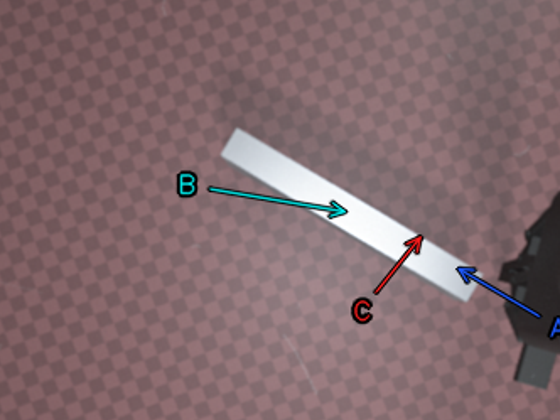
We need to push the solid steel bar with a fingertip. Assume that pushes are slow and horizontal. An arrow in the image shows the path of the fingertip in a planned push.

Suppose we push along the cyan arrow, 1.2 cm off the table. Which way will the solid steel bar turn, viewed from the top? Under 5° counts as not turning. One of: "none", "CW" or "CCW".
CW
